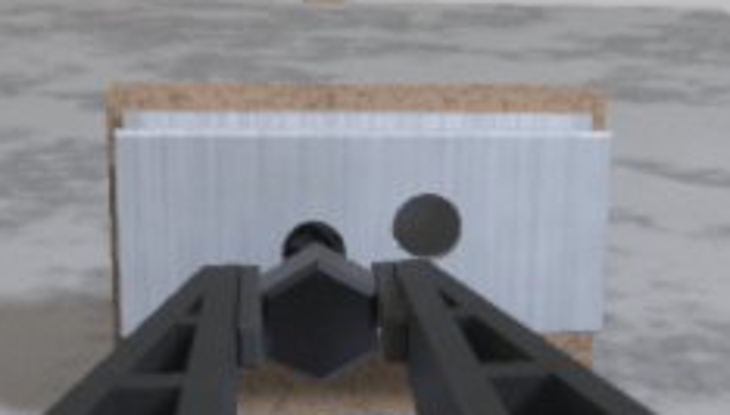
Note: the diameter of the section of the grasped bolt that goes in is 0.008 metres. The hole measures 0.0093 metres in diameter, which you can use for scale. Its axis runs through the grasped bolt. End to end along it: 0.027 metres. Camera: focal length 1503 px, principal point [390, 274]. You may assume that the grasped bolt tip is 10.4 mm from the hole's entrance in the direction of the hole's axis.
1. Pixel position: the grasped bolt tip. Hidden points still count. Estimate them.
[313, 249]
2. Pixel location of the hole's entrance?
[427, 228]
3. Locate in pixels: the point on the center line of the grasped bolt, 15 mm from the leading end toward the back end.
[316, 288]
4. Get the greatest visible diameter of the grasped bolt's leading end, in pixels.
62
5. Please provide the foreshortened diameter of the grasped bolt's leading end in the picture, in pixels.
58
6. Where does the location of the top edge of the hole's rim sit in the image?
[427, 193]
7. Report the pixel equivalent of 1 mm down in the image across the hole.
7.4
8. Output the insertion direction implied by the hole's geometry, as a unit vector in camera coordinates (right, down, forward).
[-0.08, -0.28, 0.96]
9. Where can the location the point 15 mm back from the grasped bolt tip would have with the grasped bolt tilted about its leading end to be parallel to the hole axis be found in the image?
[317, 283]
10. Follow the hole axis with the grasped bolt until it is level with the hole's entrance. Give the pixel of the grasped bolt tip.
[311, 229]
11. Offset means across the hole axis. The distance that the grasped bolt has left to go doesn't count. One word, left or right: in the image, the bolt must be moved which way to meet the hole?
right
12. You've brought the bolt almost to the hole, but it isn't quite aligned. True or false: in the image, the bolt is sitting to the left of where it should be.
True
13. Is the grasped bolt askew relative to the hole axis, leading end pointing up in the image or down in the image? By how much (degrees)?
2.4° up
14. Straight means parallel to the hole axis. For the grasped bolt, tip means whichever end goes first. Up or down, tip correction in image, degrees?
Down 2.4°
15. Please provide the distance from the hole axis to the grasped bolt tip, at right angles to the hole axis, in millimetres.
15.3
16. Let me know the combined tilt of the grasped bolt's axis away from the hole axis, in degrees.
2.4
